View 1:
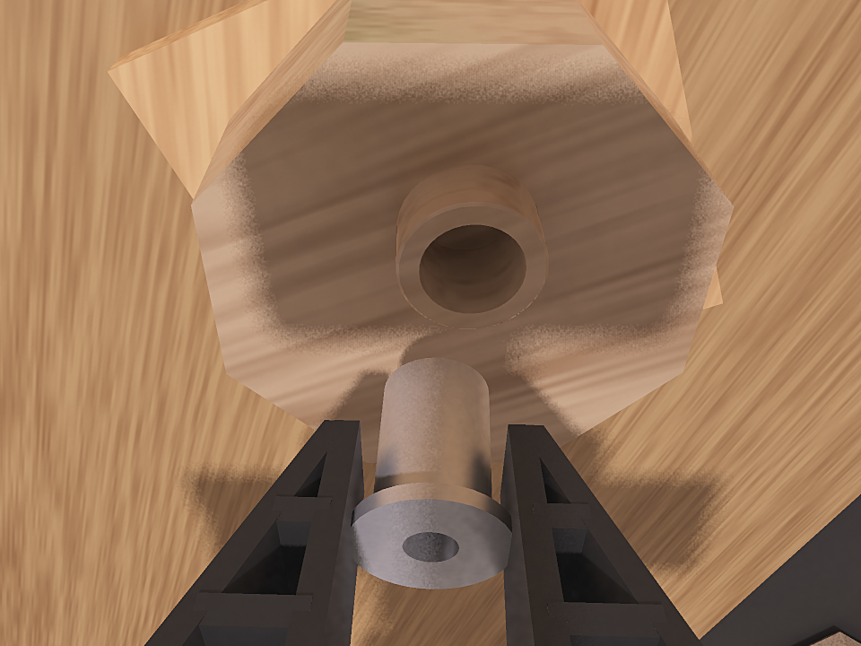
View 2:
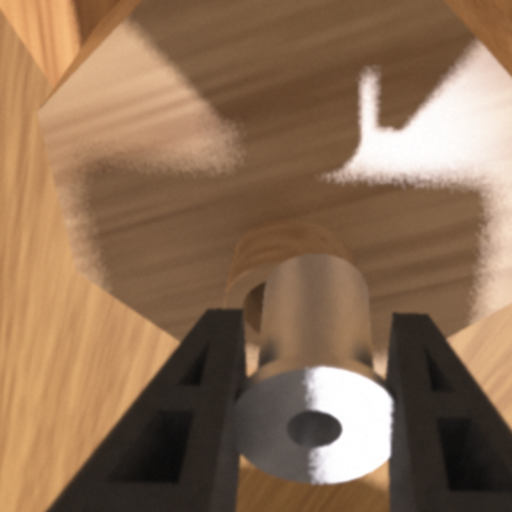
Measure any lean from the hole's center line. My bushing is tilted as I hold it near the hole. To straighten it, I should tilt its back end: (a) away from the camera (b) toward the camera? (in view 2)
a
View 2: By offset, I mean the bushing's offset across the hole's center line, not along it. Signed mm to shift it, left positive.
4 mm
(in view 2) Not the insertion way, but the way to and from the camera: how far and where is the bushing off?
13 mm too close to the camera
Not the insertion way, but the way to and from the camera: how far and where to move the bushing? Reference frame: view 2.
13 mm farther from the camera
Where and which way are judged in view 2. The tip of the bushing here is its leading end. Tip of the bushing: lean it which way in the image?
Right
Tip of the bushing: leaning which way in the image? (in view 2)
Left
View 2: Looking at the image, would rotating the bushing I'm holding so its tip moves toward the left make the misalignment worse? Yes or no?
Yes
